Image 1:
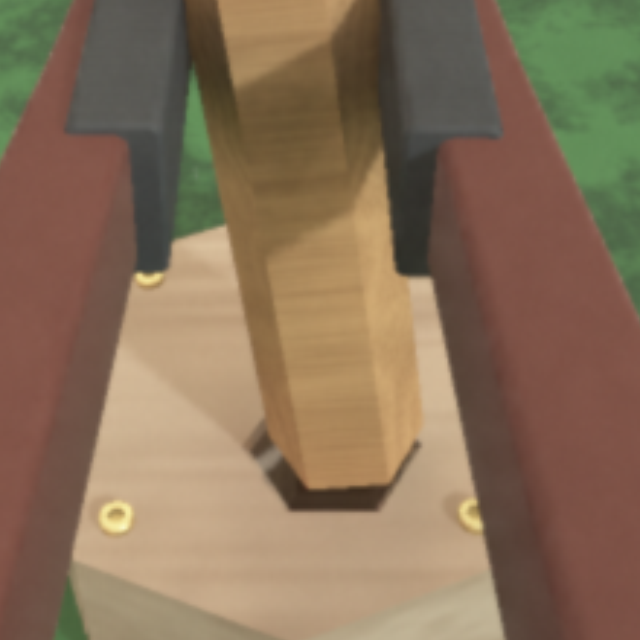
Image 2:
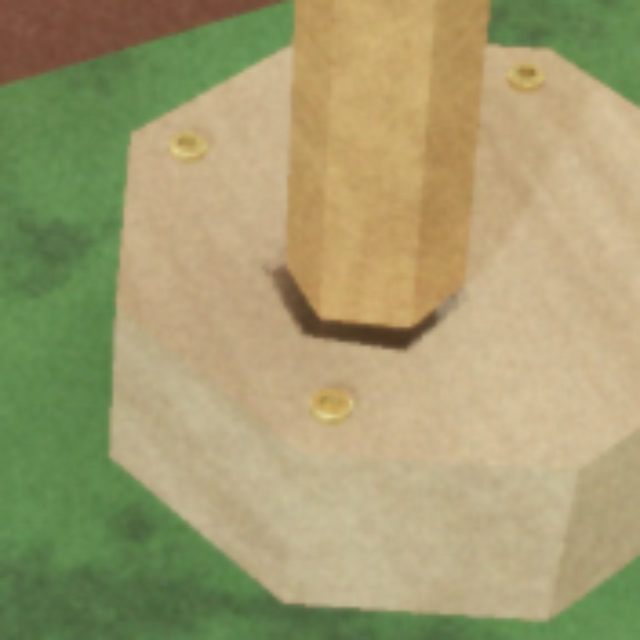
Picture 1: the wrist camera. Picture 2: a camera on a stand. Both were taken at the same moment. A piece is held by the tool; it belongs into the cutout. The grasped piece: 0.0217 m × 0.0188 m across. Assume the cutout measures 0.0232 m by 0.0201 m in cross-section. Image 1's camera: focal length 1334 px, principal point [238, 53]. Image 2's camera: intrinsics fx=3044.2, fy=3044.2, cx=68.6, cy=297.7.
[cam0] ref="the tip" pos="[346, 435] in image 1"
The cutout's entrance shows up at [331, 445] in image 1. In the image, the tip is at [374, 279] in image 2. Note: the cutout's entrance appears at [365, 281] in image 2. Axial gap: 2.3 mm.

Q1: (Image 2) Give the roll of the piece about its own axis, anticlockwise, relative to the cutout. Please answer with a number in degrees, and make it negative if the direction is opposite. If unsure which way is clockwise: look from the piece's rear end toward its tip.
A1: 0

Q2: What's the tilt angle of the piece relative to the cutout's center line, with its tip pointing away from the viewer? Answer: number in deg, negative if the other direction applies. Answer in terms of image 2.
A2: -4

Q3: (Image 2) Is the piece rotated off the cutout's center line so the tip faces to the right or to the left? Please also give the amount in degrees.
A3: Right, 3 deg

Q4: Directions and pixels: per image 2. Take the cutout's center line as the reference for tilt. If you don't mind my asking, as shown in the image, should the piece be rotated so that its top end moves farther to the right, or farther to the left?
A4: Its top end should move 3° farther to the right.

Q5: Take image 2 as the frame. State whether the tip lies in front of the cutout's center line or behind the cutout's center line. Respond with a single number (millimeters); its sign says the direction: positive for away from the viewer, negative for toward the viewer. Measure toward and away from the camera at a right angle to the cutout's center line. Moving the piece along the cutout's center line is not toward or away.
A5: -2.1

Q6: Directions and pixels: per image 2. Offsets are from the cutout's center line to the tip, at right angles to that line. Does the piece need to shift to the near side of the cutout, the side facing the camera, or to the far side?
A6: far

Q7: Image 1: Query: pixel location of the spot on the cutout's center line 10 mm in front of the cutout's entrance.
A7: [329, 397]

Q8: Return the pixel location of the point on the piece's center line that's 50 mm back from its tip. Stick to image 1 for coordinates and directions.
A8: [304, 159]

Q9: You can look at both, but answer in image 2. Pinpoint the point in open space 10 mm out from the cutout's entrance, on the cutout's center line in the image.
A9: [373, 220]

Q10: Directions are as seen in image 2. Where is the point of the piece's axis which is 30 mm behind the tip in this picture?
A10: [387, 74]

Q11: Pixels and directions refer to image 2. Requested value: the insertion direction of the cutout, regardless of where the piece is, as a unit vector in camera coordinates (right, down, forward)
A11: [-0.02, 0.72, 0.69]

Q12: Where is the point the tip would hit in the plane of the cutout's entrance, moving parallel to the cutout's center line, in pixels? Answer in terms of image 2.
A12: [372, 293]

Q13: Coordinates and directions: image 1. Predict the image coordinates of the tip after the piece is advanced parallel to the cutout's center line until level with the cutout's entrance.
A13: [347, 446]

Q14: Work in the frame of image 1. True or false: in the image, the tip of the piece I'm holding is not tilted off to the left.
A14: True

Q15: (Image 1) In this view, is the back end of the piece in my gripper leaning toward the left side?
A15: Yes
